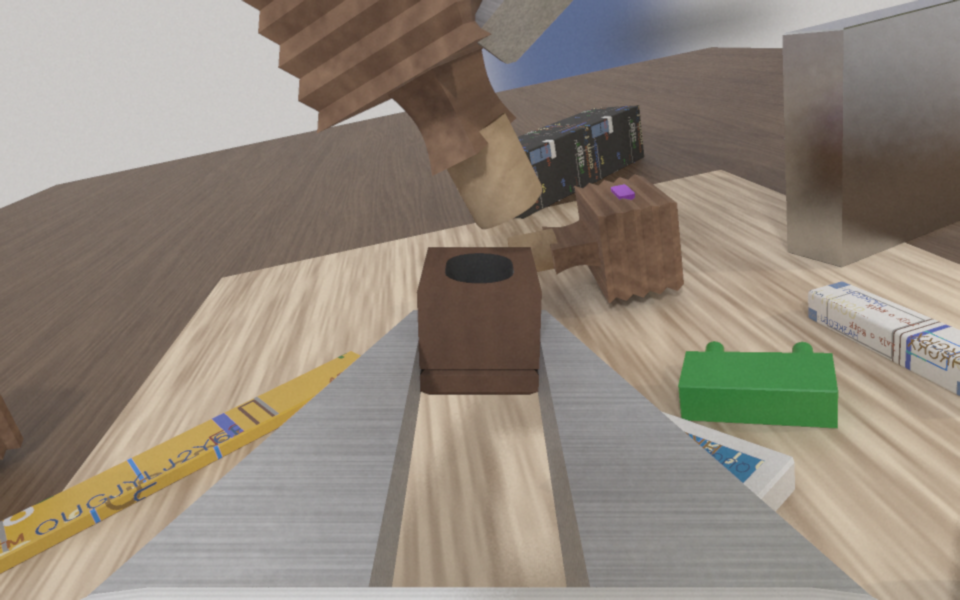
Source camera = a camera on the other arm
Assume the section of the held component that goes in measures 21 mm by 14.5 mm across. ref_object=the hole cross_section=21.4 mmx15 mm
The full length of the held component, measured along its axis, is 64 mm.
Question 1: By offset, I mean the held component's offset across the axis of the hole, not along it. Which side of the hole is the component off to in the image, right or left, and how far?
Right, 7 mm

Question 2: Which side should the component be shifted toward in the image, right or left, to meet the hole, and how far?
Left, 7 mm

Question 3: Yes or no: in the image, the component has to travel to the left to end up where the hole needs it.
Yes

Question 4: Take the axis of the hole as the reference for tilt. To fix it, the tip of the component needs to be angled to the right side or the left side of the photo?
It needs to be angled to the left side.

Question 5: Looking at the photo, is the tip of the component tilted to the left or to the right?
To the right.

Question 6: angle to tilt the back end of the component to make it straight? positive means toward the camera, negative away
+2°

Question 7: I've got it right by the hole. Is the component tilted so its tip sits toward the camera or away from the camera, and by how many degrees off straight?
Tip toward the camera, 2°

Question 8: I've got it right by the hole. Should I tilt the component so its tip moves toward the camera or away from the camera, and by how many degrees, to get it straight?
Tip away from the camera, 2°

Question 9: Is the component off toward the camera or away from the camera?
away from the camera

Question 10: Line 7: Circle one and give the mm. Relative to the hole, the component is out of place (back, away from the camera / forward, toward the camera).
Back, away from the camera, 7 mm

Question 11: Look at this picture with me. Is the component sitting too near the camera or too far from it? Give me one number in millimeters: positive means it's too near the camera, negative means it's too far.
-7 mm
